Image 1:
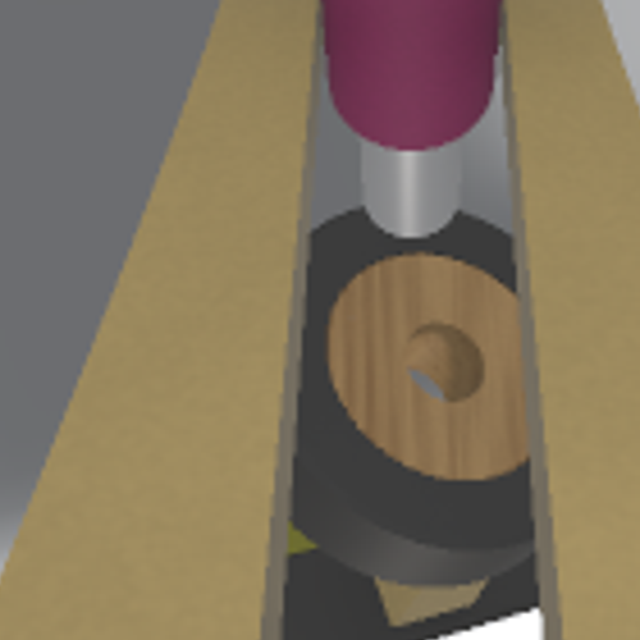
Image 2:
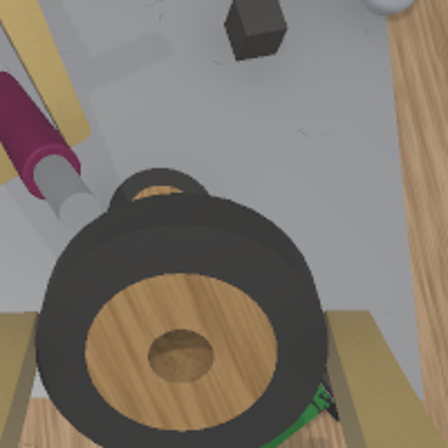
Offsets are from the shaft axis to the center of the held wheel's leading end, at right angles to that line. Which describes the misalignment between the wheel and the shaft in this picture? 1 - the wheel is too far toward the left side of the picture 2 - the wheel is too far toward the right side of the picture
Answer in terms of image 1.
2
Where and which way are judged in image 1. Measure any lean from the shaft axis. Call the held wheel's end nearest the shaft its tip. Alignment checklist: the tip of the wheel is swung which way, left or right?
right
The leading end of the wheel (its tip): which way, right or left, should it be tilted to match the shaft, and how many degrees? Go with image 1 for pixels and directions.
Left, 20.1°
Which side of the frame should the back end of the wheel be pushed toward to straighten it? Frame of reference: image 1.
Right
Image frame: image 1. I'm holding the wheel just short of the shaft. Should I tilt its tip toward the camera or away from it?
Toward the camera.
